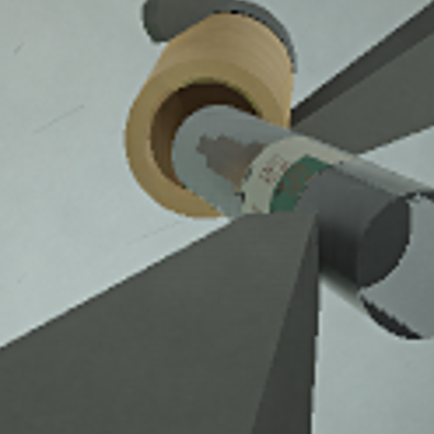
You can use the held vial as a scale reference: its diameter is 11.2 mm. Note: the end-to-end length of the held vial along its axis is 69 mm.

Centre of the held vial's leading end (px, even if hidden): (215, 150)
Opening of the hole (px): (205, 138)
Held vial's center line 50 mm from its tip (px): (345, 221)
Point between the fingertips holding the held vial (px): (398, 249)
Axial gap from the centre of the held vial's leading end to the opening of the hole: 5.6 mm
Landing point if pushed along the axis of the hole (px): (219, 138)

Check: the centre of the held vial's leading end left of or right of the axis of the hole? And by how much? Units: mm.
Right, 1.6 mm

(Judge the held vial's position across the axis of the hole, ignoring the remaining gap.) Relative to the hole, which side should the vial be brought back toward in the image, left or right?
Left

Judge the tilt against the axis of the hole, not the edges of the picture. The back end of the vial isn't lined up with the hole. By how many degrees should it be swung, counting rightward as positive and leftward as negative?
-14.7°

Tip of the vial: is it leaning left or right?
Left.

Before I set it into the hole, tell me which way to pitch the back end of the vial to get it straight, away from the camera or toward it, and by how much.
Away from the camera by 13.1°

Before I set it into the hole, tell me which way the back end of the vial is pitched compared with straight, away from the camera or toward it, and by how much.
Toward the camera by 13.1°
